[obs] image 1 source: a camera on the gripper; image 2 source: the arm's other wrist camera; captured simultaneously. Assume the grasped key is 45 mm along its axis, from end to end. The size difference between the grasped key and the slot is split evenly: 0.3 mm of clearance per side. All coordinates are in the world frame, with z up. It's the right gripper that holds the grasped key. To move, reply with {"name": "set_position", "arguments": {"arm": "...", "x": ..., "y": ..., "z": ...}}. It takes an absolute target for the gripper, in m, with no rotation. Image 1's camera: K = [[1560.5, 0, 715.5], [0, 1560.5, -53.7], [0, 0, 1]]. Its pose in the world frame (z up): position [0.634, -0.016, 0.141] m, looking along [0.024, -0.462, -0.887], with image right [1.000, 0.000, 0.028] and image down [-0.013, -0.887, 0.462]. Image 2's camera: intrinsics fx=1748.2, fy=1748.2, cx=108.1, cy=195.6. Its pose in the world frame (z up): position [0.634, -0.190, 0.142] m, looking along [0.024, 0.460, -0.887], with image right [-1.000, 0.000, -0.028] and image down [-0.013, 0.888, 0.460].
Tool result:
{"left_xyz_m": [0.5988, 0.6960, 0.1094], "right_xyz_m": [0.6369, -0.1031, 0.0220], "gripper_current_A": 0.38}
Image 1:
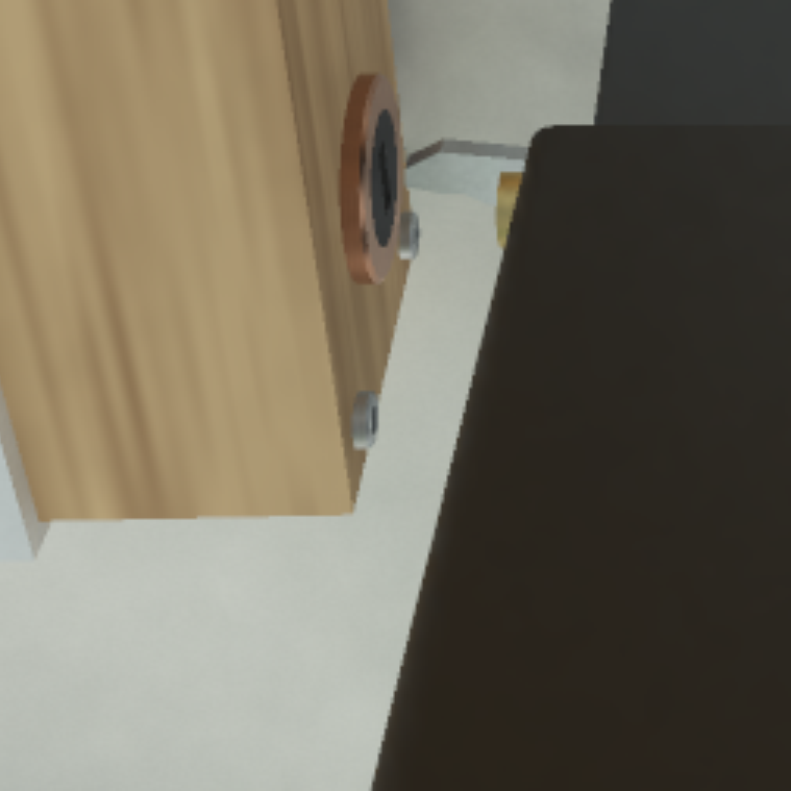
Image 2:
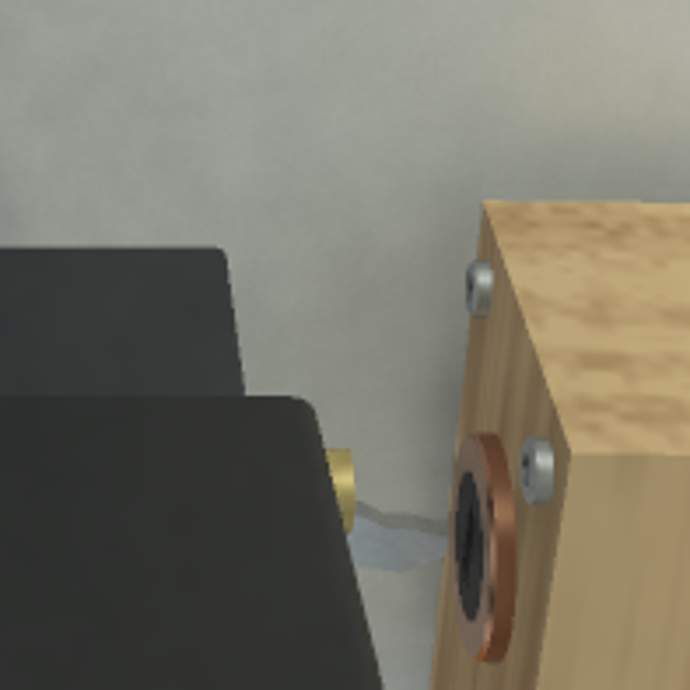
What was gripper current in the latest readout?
0.38 A
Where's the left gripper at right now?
[0.5988, 0.6960, 0.1094]
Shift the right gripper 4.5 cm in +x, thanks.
{"name": "set_position", "arguments": {"arm": "right", "x": 0.6819, "y": -0.1031, "z": 0.0220}}
